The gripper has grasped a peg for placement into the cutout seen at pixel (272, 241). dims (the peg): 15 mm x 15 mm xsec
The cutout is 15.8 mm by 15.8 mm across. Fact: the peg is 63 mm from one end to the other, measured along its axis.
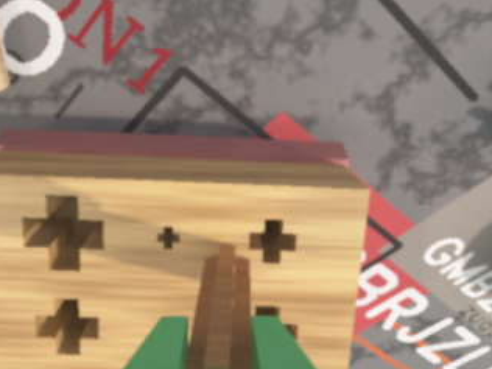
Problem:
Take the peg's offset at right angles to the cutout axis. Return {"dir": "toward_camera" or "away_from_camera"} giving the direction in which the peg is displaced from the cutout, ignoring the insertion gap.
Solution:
{"dir": "away_from_camera"}
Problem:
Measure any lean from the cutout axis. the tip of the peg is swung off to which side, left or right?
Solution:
right
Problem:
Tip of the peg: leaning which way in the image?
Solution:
Right
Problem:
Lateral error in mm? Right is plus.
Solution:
-16 mm
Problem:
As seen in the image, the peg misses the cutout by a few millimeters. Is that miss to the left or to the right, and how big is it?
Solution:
To the left, 16 mm
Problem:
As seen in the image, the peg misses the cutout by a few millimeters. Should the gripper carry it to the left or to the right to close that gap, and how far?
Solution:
To the right, 16 mm
